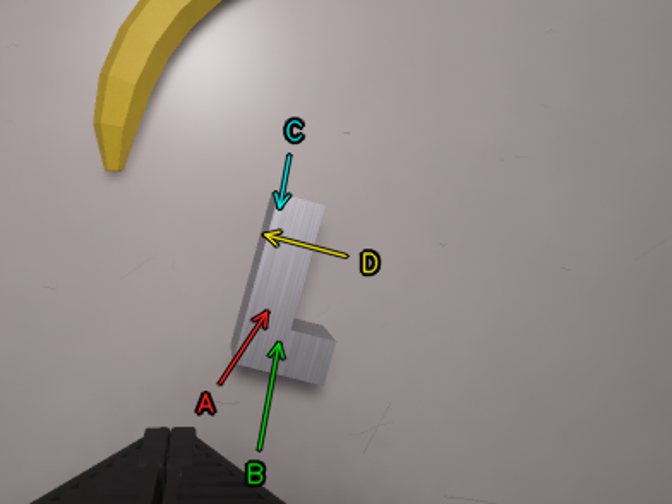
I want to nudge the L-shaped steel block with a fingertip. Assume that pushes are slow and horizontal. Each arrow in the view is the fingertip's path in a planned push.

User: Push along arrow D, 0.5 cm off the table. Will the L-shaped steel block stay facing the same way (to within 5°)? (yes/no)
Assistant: no
